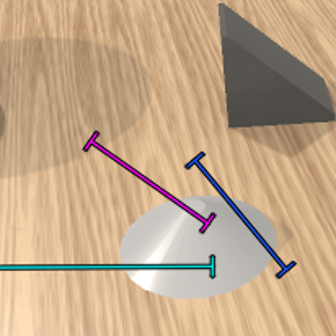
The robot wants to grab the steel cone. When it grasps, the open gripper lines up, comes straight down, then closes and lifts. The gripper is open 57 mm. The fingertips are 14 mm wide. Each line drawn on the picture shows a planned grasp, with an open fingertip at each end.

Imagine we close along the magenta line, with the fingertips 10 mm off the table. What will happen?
A finger hits the steel cone on the way in.
